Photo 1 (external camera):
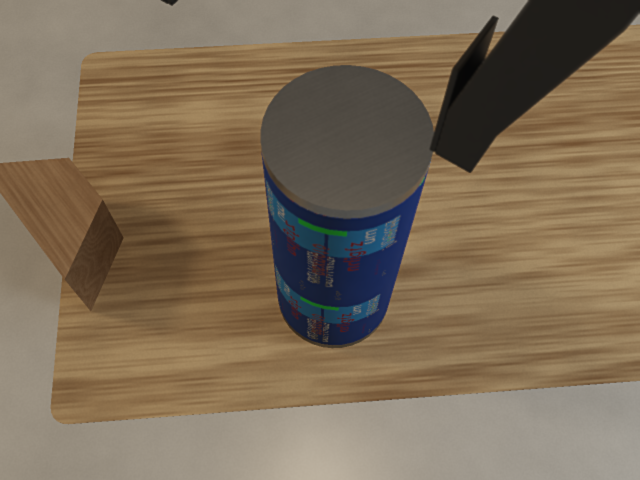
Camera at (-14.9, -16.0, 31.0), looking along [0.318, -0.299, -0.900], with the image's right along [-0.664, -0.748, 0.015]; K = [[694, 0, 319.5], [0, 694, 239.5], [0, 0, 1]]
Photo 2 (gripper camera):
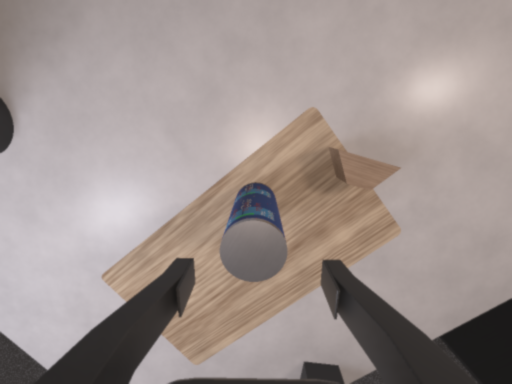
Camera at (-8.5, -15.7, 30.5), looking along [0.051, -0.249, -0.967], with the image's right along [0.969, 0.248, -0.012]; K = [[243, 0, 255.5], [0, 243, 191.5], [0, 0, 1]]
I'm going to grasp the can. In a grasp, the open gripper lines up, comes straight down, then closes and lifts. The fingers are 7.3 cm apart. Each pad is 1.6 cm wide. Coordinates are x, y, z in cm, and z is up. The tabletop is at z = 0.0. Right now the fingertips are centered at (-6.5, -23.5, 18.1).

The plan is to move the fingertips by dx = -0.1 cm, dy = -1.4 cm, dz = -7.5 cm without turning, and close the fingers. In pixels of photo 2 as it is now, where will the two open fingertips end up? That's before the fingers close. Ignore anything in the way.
(212, 236) and (293, 236)

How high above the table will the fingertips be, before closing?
10.6 cm

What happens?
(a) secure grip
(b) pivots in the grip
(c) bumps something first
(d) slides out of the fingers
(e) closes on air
a

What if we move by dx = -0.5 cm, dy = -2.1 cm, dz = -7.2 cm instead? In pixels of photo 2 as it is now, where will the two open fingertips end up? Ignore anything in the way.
(205, 242) and (287, 243)

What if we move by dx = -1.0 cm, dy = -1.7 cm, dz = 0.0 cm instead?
(173, 291) and (296, 293)
